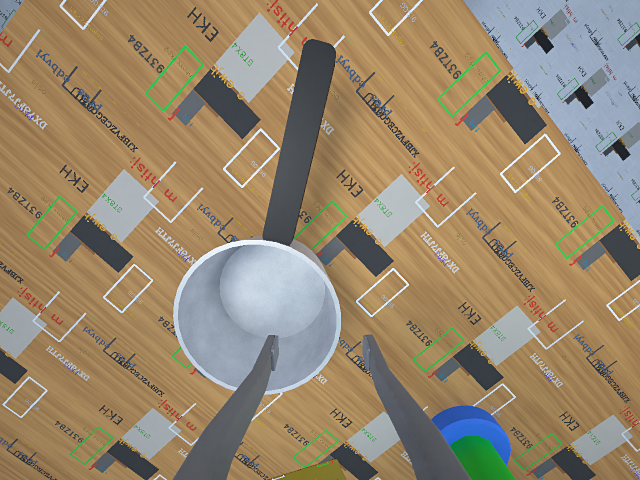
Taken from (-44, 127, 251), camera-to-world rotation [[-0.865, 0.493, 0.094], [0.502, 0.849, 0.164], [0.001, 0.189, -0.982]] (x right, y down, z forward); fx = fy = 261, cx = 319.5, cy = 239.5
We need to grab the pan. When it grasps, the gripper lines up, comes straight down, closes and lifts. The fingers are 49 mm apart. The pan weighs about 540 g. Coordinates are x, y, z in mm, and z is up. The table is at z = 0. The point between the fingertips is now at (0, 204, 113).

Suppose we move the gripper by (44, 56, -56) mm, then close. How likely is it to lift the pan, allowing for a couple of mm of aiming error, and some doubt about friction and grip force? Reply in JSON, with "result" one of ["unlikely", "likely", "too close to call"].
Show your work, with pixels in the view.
Open fingertips: (279, 381) and (337, 380)
Their height above the table: 57 mm
Way in: a finger hits the pan at (276, 388).
Answer: {"result": "unlikely"}
